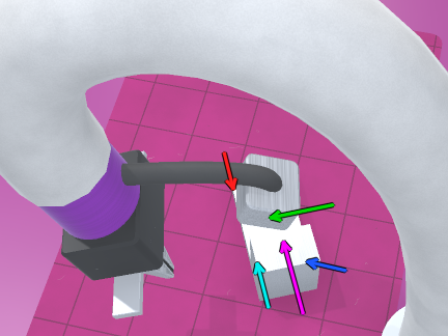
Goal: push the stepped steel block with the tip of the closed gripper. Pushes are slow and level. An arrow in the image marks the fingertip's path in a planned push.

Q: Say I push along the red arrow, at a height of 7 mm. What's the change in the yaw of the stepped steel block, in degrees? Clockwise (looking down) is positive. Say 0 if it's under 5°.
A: 0
